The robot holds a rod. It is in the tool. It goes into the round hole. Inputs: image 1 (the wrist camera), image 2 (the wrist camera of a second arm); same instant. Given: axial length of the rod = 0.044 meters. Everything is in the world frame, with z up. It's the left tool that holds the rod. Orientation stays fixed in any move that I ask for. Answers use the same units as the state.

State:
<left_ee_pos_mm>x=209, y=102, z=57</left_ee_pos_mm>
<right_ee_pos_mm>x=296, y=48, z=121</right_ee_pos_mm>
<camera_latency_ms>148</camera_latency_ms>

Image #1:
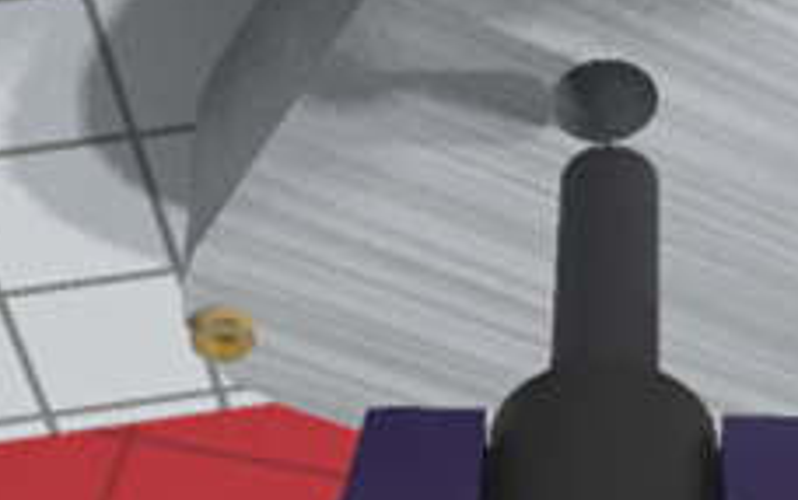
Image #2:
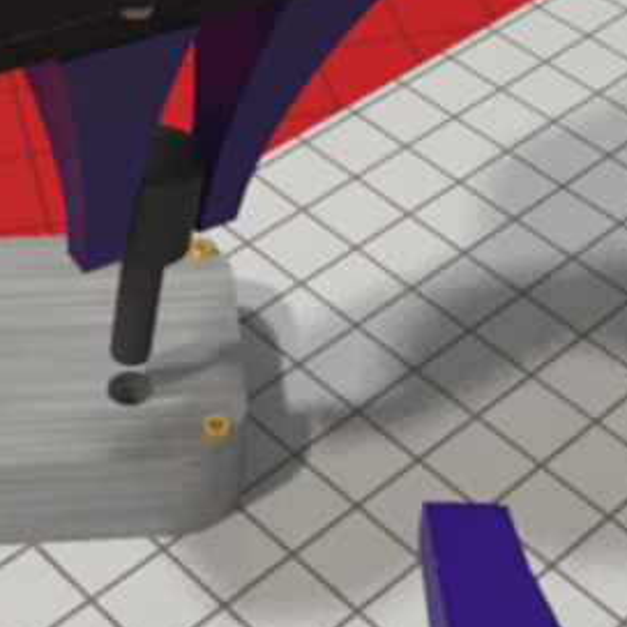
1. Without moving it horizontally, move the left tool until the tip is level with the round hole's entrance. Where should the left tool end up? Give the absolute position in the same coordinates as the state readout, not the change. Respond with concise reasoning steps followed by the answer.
Now at x=209, y=102, z=57
Move by x=0, y=0, z=-9
x: 209 + 0 = 209
y: 102 + 0 = 102
z: 57 - 9 = 48
=> x=209, y=102, z=48

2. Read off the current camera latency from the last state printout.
148 ms
